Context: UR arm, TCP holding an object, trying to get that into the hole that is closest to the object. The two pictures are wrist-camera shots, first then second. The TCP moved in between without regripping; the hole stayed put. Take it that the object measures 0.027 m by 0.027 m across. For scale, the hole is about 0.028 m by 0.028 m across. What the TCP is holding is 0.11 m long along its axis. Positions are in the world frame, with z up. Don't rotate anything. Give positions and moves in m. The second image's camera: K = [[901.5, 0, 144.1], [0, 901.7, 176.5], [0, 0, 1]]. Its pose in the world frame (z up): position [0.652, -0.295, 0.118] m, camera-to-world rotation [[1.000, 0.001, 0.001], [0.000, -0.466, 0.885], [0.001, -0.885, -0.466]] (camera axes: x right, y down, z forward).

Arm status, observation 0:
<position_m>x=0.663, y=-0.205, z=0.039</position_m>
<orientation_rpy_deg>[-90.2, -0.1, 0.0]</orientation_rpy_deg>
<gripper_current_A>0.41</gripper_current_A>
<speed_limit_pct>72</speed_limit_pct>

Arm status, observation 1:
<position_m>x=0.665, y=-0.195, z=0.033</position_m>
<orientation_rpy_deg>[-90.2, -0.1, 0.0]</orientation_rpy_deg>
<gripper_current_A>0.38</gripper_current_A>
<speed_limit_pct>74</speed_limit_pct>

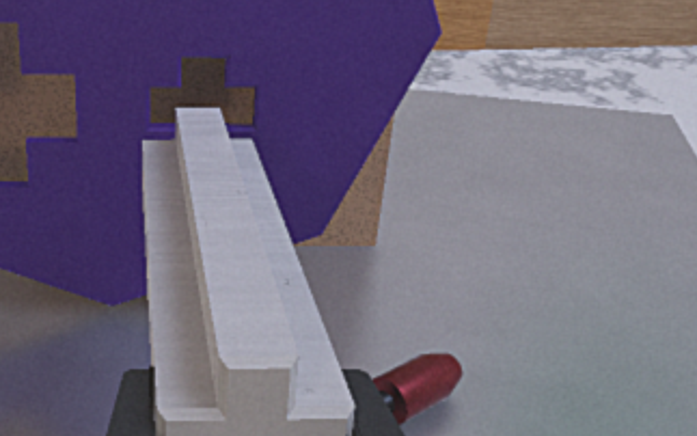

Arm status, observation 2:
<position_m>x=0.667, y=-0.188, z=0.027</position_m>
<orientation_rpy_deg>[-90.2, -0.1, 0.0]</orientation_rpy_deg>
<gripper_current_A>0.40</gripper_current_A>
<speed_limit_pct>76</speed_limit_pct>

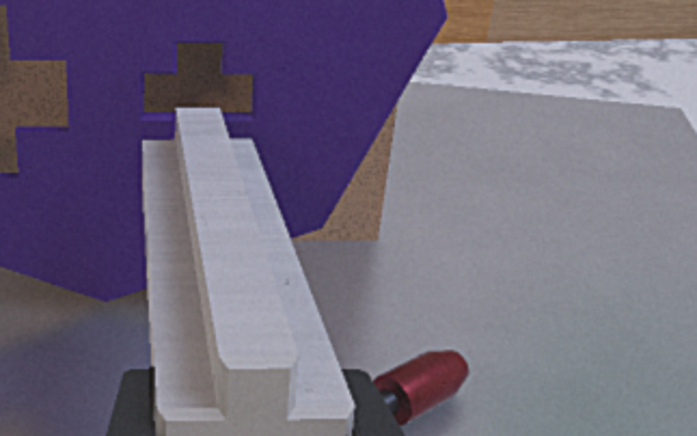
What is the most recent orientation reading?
[-90.2, -0.1, 0.0]
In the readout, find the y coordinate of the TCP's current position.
-0.188
